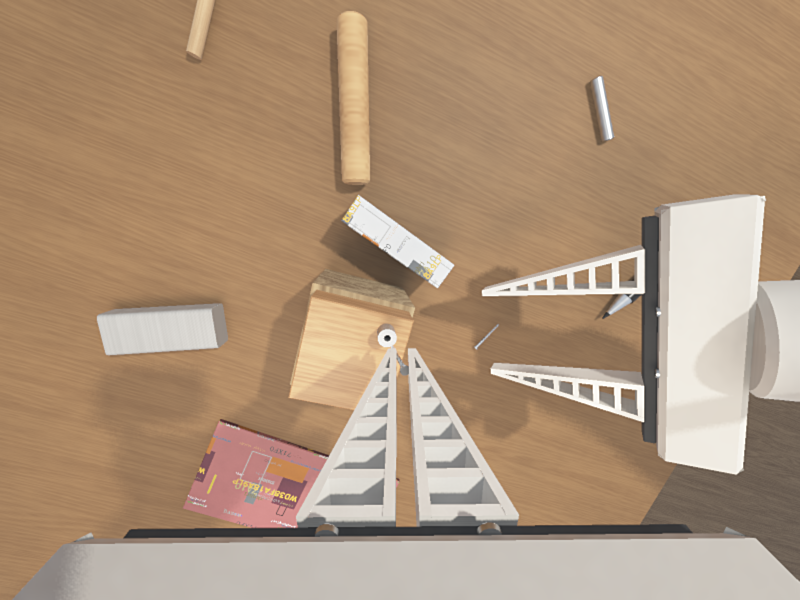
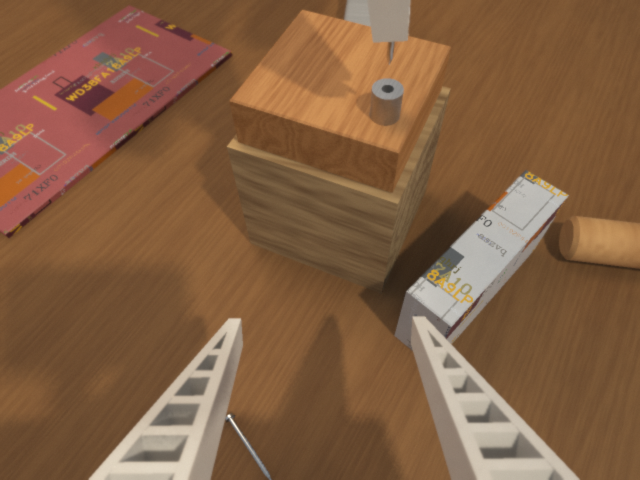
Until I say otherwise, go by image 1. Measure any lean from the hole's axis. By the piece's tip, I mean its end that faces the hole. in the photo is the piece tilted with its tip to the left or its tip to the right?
left

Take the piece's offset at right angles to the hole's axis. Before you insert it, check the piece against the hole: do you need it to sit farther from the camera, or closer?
Closer

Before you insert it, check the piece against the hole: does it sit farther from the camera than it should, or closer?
Farther

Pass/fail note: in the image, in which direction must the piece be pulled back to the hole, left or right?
Left

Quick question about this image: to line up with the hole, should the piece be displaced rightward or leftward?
It should be displaced leftward.

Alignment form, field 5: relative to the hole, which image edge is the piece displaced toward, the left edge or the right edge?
Right edge

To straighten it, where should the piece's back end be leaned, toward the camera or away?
It should be leaned toward the camera.

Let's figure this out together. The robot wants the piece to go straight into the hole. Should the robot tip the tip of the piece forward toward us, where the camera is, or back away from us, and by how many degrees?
Back away from us, 2 degrees.
